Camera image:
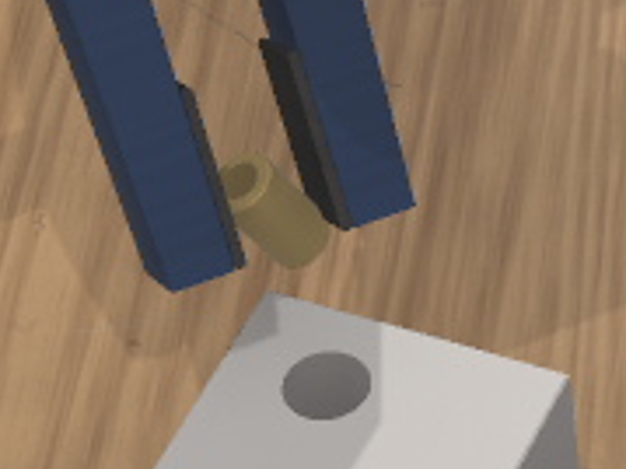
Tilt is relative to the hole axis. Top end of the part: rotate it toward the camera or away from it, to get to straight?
Away

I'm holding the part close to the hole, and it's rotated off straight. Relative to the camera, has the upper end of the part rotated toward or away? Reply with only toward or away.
toward

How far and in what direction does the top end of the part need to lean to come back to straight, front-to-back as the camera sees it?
5° away from the camera

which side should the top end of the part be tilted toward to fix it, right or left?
right

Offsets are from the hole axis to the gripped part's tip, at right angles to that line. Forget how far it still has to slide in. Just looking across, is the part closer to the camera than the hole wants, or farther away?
farther away

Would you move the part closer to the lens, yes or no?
Yes
